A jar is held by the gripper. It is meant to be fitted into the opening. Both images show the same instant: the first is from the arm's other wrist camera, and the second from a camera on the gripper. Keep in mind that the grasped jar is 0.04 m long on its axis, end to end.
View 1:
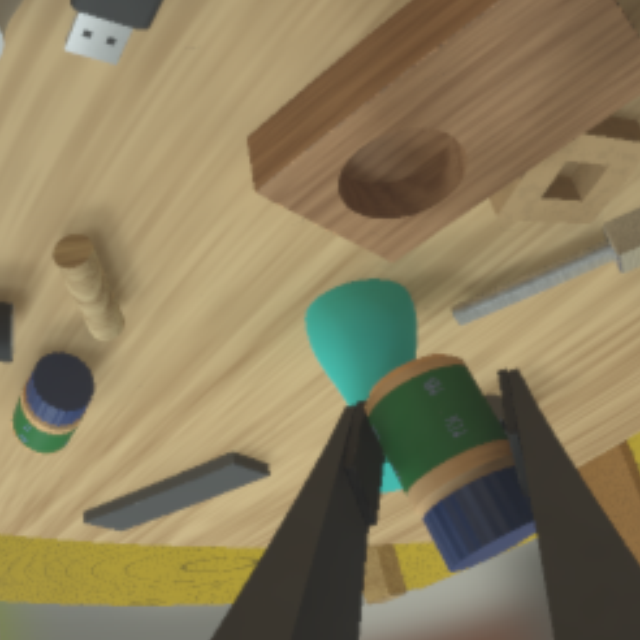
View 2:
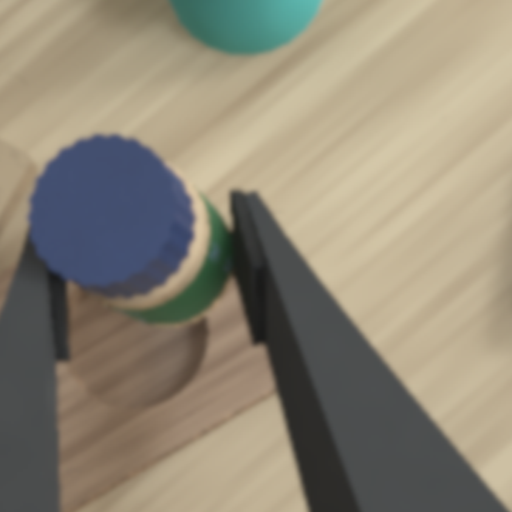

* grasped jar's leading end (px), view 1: [411, 381]
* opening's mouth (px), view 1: [403, 176]
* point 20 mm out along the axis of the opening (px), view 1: [425, 241]
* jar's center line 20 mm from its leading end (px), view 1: [454, 460]
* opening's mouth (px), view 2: [133, 332]
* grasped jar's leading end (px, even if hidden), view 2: [172, 261]
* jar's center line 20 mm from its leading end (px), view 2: [140, 237]
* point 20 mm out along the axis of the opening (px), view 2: [123, 322]
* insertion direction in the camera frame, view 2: [0.11, 0.18, 0.98]
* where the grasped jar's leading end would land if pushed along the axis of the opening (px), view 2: [188, 297]
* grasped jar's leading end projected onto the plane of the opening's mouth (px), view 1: [362, 208]
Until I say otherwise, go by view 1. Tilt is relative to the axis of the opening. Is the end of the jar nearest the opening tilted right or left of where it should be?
left
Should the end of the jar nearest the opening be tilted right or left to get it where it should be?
right
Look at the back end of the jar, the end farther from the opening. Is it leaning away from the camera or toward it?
Away
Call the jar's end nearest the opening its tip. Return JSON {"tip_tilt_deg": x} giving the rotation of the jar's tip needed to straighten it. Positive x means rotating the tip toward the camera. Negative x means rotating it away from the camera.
{"tip_tilt_deg": -2}
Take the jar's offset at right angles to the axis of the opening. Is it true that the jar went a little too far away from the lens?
Yes
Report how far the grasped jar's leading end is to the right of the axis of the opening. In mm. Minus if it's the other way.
-12
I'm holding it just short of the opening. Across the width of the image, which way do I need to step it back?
To the right.
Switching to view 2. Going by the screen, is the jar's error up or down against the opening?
The error is up on the screen.
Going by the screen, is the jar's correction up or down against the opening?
The correction is down on the screen.
